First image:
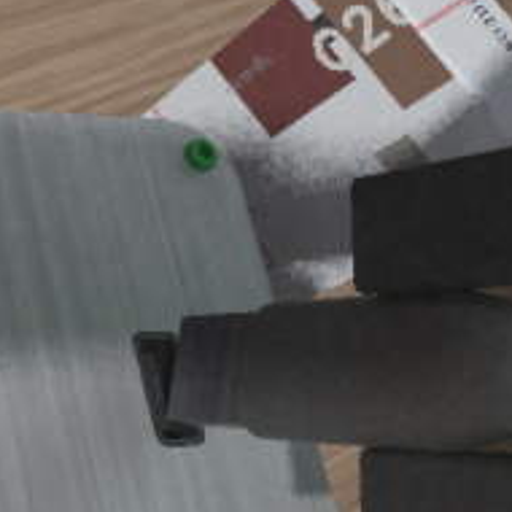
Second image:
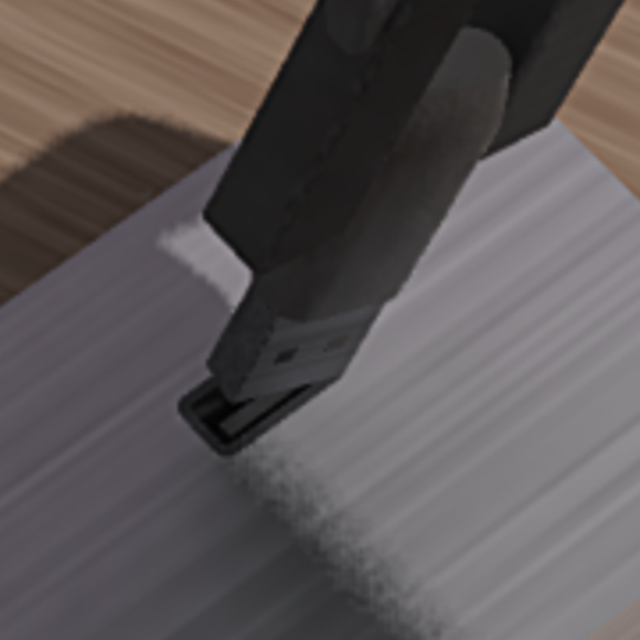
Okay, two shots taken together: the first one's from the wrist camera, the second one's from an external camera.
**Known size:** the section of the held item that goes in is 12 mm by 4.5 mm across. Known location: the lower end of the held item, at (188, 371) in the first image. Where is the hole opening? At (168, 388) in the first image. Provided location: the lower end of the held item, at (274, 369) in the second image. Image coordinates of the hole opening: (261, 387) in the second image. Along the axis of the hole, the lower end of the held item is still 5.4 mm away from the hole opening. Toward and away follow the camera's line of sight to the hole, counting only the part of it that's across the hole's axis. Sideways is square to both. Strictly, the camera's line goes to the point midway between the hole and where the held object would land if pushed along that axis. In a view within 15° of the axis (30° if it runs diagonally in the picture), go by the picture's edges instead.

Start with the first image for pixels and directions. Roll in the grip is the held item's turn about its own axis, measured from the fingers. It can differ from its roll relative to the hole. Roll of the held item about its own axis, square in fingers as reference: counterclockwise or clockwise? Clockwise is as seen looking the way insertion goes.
Clockwise
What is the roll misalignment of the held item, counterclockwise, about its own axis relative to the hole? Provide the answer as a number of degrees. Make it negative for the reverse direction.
-12
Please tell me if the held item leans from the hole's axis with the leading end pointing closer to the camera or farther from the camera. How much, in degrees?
8° farther
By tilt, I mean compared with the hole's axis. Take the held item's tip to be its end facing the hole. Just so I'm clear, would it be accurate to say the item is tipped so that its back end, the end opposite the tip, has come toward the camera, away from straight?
Yes
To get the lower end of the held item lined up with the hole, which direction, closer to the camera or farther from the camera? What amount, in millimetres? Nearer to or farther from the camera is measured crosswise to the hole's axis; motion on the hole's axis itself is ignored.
1.0 mm farther
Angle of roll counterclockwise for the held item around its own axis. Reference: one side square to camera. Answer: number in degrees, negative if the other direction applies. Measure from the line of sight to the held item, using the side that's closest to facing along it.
-11
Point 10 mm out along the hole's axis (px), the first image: (225, 360)
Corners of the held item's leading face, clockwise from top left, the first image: (180, 315), (213, 323), (197, 426), (164, 419)
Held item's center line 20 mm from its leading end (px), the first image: (329, 370)
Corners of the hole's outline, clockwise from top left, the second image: (187, 407), (297, 327), (336, 367), (225, 448)
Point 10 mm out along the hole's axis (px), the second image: (273, 331)
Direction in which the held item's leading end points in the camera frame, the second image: [-0.28, 0.64, 0.71]
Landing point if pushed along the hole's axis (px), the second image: (268, 399)
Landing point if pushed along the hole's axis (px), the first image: (159, 385)
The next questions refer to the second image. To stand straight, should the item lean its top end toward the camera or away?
toward
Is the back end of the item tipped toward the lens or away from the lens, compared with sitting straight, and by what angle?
Away from the lens, 14°
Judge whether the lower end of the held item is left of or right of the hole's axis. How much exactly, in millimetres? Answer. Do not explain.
0.7 mm right
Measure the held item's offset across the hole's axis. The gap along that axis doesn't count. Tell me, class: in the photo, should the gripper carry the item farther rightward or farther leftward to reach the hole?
It should carry it farther leftward.
